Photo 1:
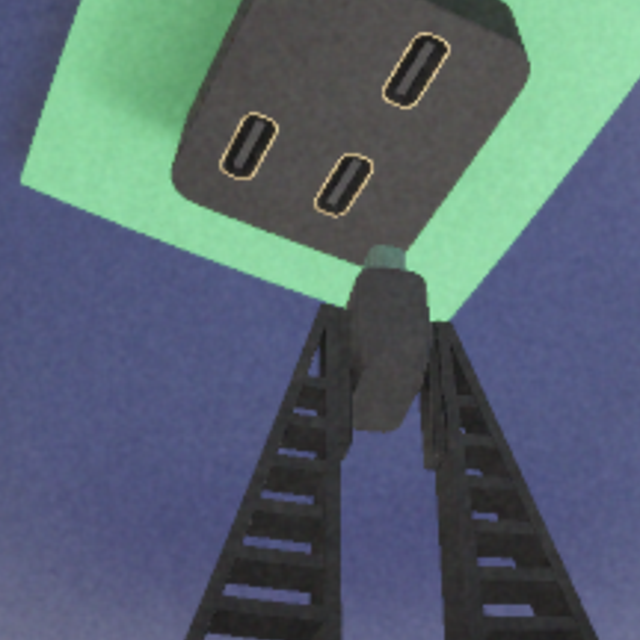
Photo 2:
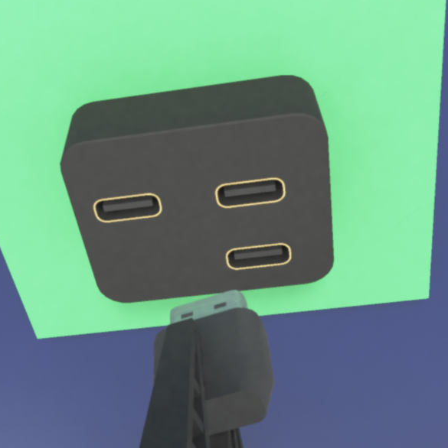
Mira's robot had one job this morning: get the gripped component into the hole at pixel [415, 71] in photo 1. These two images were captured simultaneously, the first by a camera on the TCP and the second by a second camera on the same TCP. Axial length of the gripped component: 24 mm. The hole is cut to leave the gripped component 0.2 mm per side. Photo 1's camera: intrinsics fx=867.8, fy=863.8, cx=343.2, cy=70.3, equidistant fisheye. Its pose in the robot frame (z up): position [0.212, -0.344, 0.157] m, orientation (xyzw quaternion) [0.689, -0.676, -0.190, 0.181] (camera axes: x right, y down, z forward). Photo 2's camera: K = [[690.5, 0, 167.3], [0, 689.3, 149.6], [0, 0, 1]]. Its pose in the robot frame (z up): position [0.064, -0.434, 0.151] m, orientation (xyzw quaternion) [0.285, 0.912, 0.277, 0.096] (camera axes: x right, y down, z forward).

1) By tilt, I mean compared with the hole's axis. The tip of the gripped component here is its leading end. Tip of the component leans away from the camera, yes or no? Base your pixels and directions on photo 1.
No

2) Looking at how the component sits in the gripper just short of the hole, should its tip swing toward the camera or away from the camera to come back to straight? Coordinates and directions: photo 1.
Its tip should swing 1.9° away from the camera.

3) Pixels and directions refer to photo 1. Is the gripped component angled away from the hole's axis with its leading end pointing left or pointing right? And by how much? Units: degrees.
left, 0.8°

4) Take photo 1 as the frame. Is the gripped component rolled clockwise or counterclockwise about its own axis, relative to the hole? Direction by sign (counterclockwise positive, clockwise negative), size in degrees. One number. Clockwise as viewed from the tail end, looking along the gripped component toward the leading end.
+12.7

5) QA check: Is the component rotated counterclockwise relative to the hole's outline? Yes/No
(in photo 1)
Yes

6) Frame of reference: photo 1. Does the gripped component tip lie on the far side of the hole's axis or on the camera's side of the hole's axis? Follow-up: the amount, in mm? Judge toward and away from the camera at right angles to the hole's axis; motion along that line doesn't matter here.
far side, 16.4 mm
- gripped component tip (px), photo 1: [377, 278]
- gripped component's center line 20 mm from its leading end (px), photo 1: [381, 378]
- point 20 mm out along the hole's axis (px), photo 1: [422, 134]
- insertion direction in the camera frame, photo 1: [0.02, -0.51, 0.86]
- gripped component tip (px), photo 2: [208, 308]
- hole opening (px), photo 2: [127, 207]
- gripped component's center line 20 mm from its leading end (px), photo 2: [214, 395]
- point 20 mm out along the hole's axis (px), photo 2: [121, 266]
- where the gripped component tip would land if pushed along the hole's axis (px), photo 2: [203, 194]
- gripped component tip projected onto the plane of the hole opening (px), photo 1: [374, 147]

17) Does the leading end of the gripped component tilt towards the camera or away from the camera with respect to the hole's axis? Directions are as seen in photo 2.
away

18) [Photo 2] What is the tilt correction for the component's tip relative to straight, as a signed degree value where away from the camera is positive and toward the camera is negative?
-1.9°
